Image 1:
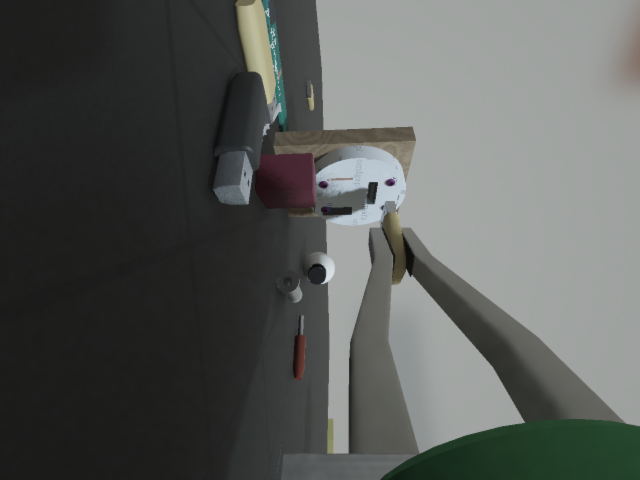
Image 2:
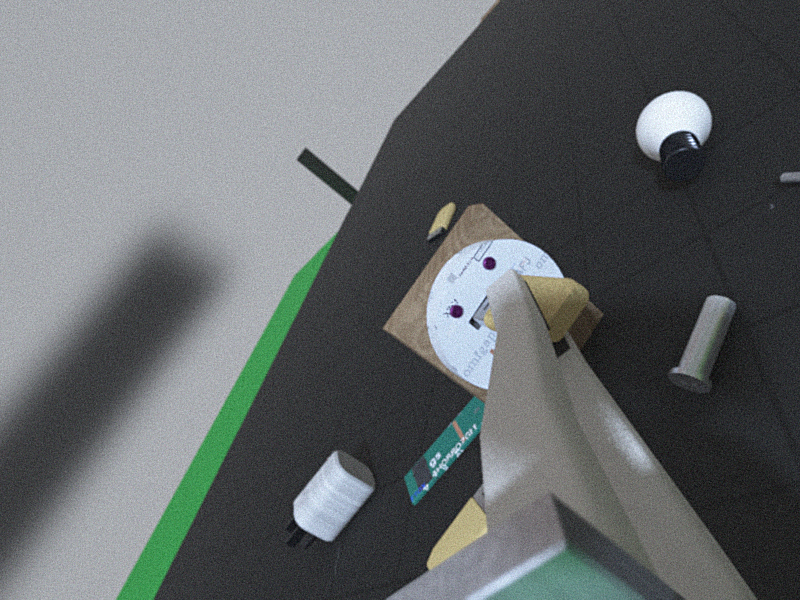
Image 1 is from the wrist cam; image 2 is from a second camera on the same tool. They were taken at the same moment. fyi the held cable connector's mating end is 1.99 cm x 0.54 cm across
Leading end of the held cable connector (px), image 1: (386, 212)
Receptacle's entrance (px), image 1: (371, 193)
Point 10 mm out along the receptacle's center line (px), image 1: (373, 206)
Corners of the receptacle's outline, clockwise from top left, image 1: (368, 182), (378, 181), (374, 204), (366, 204)
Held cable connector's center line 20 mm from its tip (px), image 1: (391, 240)
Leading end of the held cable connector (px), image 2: (493, 300)
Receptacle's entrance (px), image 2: (487, 305)
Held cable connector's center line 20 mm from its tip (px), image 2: (524, 305)
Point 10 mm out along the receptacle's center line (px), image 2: (500, 308)
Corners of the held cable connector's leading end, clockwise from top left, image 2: (504, 273), (514, 283), (482, 326), (471, 317)
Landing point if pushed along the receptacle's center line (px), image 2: (473, 296)
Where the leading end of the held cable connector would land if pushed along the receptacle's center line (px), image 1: (383, 192)
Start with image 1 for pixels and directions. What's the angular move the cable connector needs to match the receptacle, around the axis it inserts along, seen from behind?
3 degrees counterclockwise
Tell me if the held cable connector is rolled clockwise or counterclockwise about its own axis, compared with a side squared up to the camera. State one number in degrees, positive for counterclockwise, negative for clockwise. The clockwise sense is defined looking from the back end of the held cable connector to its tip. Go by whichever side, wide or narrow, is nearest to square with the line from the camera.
-15
